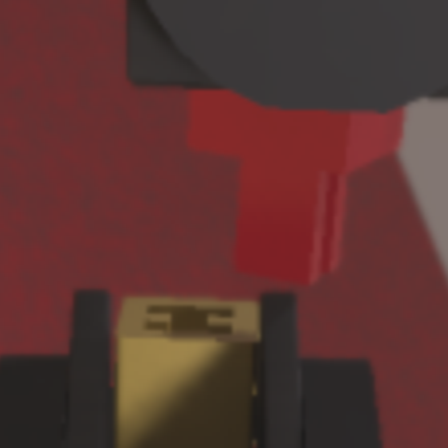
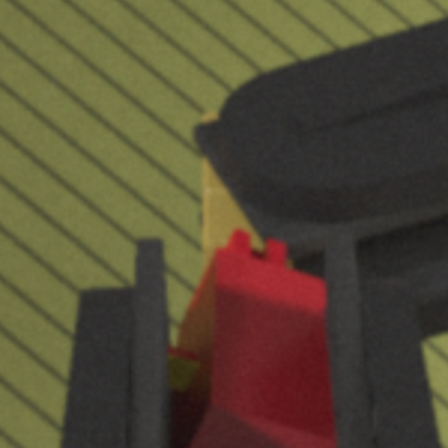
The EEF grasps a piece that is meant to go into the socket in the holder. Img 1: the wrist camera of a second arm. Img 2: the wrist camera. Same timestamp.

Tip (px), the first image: [286, 270]
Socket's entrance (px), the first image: [189, 318]
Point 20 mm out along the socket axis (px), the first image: [197, 11]
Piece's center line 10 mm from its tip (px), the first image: [299, 118]
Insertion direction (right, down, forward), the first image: [-0.05, 0.93, 0.36]
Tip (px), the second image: [249, 254]
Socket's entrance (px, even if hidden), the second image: [247, 280]
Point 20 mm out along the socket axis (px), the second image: [252, 415]
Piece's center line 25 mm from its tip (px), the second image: [251, 423]
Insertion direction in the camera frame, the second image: [-0.08, -0.67, 0.74]
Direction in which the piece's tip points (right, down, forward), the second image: [-0.06, -0.63, 0.77]
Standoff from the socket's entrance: 4 mm
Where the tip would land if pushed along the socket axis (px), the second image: [249, 232]
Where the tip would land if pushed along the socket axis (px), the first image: [283, 323]
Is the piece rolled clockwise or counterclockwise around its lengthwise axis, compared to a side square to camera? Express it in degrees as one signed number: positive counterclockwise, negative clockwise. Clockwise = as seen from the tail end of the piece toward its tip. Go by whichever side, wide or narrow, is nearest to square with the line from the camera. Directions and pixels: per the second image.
-22
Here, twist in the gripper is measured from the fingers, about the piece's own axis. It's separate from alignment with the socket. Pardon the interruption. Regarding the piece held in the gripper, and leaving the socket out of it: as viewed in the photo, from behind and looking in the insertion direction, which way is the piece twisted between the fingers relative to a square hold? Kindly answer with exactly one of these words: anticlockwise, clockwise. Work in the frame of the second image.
clockwise
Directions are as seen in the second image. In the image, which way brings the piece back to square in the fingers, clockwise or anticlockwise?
anticlockwise
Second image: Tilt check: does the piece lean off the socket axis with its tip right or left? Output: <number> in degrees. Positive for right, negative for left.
1
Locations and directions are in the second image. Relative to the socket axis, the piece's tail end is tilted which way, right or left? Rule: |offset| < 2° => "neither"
neither
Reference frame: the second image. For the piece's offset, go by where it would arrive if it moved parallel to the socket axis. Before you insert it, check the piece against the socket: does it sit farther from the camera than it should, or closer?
Closer
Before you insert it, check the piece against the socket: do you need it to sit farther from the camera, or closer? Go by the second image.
Farther
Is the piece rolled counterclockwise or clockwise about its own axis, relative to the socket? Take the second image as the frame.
Clockwise
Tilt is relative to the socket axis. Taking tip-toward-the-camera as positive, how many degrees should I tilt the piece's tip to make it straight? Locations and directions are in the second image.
2 degrees
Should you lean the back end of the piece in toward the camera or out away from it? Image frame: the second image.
away
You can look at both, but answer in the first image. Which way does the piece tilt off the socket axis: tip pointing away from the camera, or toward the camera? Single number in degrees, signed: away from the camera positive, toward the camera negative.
-1
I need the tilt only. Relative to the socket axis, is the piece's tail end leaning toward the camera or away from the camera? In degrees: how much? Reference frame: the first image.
Away, 1°
